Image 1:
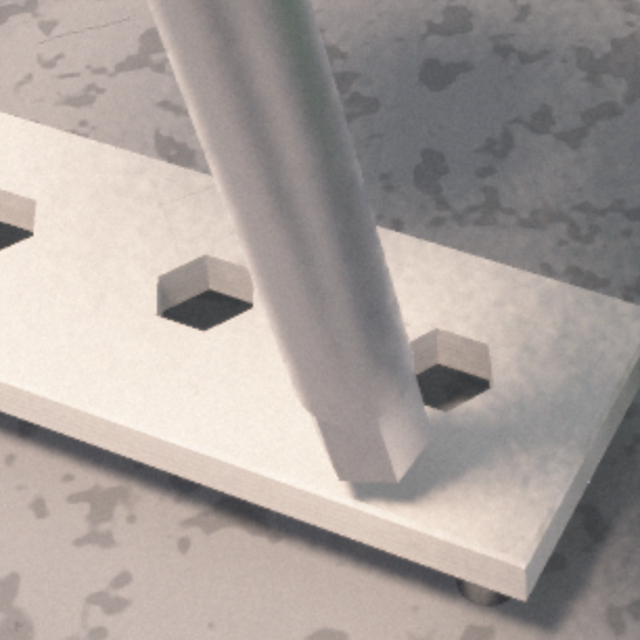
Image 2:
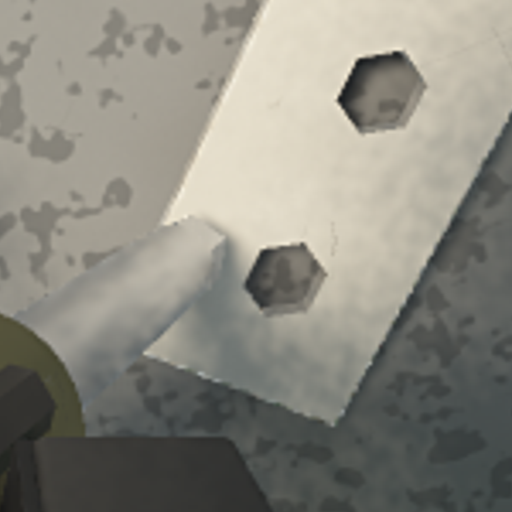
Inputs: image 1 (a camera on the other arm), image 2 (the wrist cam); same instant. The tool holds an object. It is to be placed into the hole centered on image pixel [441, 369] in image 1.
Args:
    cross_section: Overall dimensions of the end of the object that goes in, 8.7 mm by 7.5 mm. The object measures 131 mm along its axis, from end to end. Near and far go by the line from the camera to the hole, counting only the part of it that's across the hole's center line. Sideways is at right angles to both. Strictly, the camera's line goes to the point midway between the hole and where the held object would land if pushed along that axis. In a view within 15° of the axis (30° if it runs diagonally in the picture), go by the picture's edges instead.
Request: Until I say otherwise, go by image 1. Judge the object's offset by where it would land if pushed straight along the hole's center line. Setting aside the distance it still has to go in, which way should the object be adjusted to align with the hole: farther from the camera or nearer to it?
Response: Farther
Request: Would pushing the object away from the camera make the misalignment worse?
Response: No
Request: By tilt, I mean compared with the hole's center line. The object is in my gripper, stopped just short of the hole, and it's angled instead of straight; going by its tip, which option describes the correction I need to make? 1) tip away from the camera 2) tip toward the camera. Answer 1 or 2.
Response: 2
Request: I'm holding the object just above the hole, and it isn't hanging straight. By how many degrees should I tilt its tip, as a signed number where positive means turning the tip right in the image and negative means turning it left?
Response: -7°
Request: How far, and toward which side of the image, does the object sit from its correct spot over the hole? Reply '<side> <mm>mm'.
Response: left 5.2mm
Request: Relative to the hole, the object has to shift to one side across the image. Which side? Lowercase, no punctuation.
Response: right
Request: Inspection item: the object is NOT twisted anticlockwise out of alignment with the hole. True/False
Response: False
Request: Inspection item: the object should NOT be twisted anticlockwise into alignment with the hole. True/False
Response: True
